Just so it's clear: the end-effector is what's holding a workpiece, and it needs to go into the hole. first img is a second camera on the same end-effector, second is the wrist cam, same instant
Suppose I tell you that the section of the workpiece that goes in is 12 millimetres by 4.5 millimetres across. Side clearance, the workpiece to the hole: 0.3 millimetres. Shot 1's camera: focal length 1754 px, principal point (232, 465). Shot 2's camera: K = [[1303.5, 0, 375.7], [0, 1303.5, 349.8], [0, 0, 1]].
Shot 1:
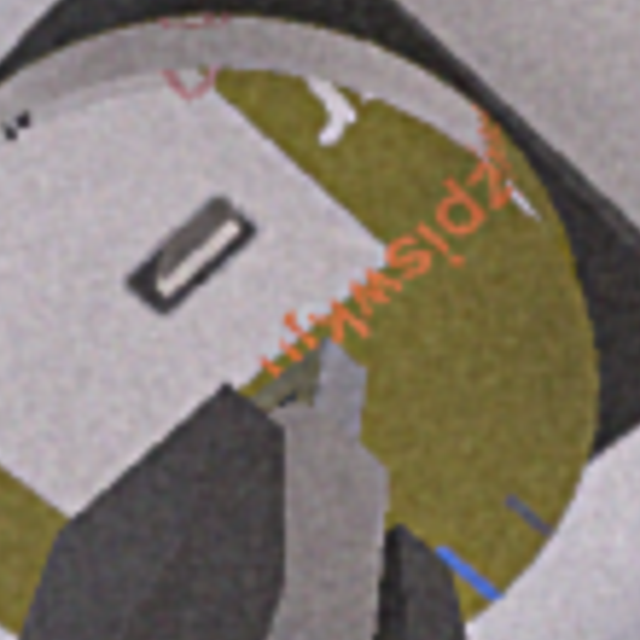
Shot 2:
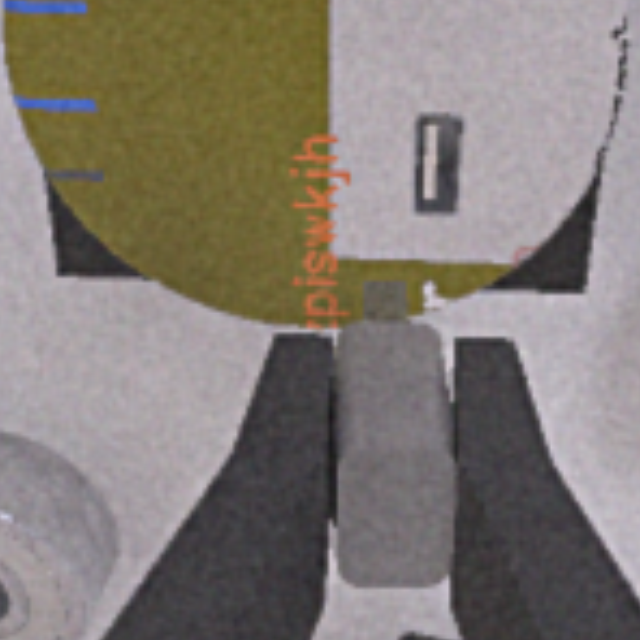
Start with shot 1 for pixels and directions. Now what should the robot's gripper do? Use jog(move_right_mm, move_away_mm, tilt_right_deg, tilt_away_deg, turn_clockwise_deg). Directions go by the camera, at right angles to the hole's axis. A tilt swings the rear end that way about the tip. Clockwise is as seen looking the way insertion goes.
jog(-9.1, 1.6, 5, -2, 1)
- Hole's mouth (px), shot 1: (190, 257)
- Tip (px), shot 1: (292, 396)
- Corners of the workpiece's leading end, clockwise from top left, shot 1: (219, 421), (327, 334), (368, 371), (260, 455)
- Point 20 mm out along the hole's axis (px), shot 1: (178, 375)
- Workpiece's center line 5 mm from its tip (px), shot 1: (286, 433)
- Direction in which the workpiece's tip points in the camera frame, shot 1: [0.12, -0.59, 0.80]
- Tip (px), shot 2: (383, 329)
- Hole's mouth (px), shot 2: (437, 166)
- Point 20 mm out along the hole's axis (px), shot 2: (440, 250)
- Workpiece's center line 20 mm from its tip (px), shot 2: (390, 432)
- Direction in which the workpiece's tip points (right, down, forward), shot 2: [-0.03, -0.49, 0.87]
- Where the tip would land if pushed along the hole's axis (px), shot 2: (387, 218)
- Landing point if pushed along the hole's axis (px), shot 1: (293, 247)
